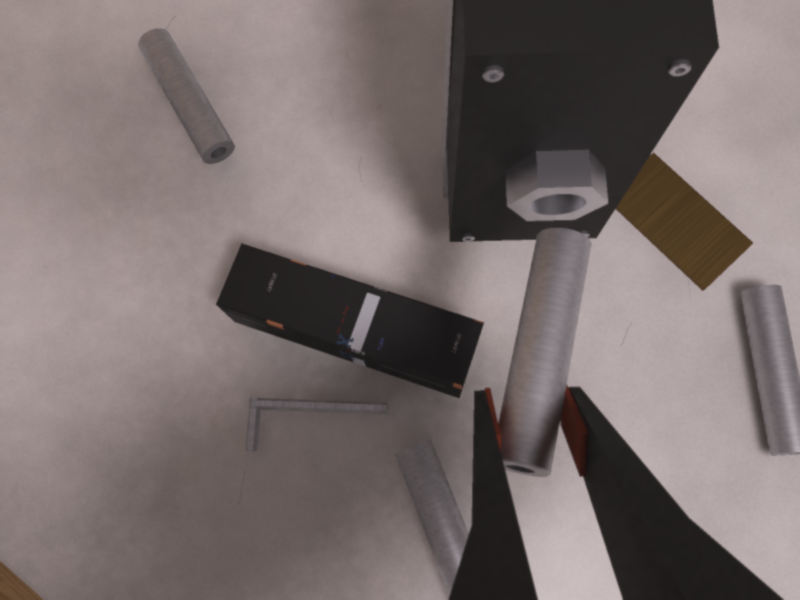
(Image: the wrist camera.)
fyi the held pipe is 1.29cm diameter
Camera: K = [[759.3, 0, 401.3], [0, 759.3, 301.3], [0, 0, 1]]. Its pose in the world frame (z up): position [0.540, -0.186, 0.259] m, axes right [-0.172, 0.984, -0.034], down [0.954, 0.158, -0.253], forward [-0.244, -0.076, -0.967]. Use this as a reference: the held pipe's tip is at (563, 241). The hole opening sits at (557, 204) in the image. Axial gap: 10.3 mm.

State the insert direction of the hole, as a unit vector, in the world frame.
[-0.98, -0.19, 0.00]
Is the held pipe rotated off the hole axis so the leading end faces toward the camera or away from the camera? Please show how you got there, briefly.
If it were straight, the held pipe would be seen about 71° from end-on
It's seen about 63° from end-on
Its tail end leans 71 - 63 = 8° toward the camera, so its leading end points away from the camera
Final answer: away
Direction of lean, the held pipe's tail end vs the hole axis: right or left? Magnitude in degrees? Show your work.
Leading end at (563, 241)
50 mm back along its center line: (524, 446)
If it were straight, that would be at (579, 455)
The difference has a component of 53.4 px left
At about 4.67 px/mm, that's 53.4 / 4.67 = 11.4 mm
Its tail end leans asin(11.4 / 50) = 13° that way, so its leading end points right
Final answer: left, 13°
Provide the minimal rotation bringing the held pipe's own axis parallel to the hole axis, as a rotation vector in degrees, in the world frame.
[-1, 6, 15]
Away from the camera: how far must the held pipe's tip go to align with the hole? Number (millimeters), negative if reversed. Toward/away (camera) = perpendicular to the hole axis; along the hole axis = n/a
2.5
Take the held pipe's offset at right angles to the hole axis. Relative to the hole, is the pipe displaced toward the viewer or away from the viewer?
Toward the viewer
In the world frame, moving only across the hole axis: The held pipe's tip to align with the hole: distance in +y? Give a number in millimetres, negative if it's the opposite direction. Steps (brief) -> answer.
Move right ≈ -0.8 mm, along [-0.18, 0.96, 0.19]
Move away from the camera ≈ 2.5 mm, along [-0.04, 0.19, -0.98]
y: -0.8 × 0.96 + 2.5 × 0.19 = -0.3 mm
Final answer: -0.3
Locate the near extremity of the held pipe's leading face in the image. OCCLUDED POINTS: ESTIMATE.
(563, 228)
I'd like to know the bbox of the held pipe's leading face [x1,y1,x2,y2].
[536, 227, 591, 253]
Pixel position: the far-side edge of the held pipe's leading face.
(563, 253)
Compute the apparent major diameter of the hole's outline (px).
57 px
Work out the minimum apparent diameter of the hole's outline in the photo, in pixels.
20 px
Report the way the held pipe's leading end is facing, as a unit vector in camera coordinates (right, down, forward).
[0.24, -0.91, 0.34]
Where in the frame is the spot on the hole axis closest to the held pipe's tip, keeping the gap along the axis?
(560, 244)
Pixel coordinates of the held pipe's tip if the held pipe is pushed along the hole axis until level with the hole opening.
(560, 200)
